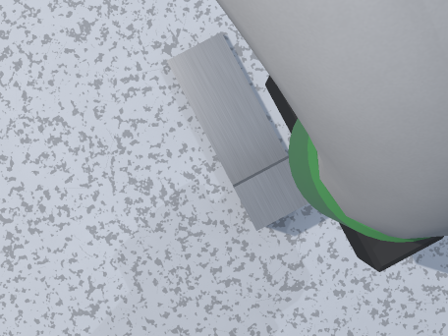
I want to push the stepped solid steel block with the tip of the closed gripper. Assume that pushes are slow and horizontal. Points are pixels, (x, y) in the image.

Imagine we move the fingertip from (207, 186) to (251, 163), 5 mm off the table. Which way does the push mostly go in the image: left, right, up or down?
right

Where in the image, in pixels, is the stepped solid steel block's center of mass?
(256, 161)

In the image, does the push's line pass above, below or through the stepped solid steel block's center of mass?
Through it

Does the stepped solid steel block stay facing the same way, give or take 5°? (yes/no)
yes
